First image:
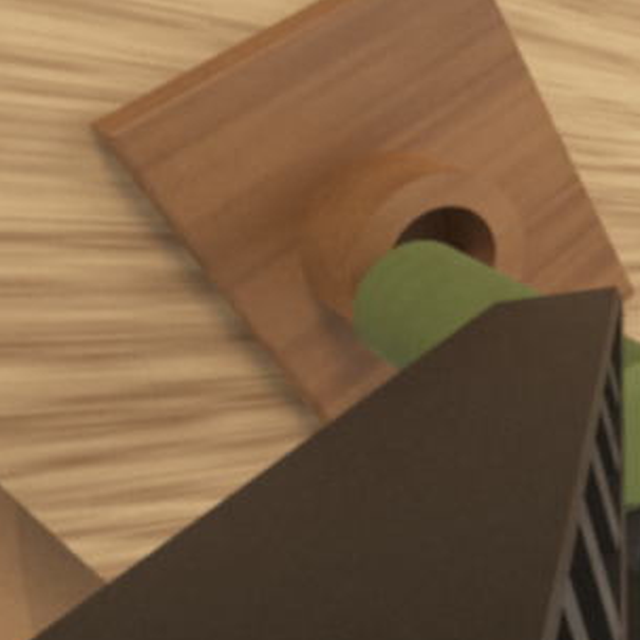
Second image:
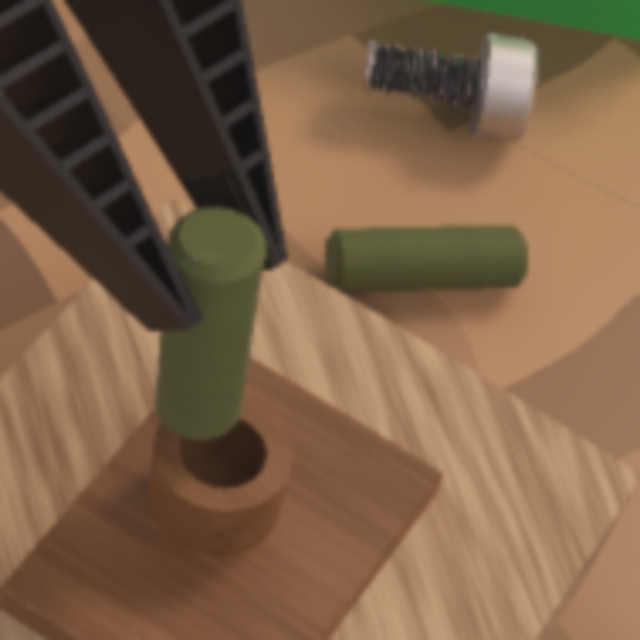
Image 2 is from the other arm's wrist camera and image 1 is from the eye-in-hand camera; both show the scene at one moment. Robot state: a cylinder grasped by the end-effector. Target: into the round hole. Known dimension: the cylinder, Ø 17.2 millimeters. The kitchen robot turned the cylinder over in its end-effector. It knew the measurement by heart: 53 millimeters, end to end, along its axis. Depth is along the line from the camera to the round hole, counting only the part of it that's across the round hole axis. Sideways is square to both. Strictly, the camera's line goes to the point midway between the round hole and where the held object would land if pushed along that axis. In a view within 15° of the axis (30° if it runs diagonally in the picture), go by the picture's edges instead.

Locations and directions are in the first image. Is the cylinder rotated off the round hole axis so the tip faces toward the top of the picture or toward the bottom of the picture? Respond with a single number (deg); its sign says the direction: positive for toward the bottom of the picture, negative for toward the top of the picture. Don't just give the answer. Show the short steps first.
Tip at (407, 296)
50 mm back along its center line: (631, 430)
If it were straight, that would be at (631, 426)
The difference has a component of 3.5 px toward the bottom of the picture
At about 9.82 px/mm, that's 3.5 / 9.82 = 0.4 mm
Its tail end leans asin(0.4 / 50) = 0° that way
Answer: 0
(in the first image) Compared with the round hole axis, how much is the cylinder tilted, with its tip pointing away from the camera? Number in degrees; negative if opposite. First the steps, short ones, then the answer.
If it were straight, the cylinder would be seen about 32° from end-on
It's seen about 33° from end-on
Its tail end leans 33 - 32 = 1° further from the camera, so its tip points nearer to the camera
Answer: -1
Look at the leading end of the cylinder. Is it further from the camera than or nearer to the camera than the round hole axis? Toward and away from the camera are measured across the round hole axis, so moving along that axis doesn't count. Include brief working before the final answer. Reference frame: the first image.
The first image: tip at (407, 296), round hole at (443, 263)
The second image: tip at (197, 409), round hole at (223, 451)
Let g be the gap along the axis, d the offset away from the first image's camera, and s the offset downward in the first image
s ≈ 6.4 mm
In the first image it looks -2.0 mm out along the axis: 0.55 g + 0.84 d - 0.03 s = -2.0
In the second image it looks 7.3 mm out along the axis: 0.56 g - 0.83 d + 0.02 s = 7.3
Solving: g = 4.9 mm, d = -5.3 mm
Answer: Nearer
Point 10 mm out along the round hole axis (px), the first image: (478, 281)
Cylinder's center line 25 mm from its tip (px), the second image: (206, 334)
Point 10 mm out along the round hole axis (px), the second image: (227, 422)
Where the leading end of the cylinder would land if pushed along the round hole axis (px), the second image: (195, 423)
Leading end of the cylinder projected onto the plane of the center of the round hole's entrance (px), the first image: (391, 286)
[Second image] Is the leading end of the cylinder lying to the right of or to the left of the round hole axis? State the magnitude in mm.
6.2 mm left
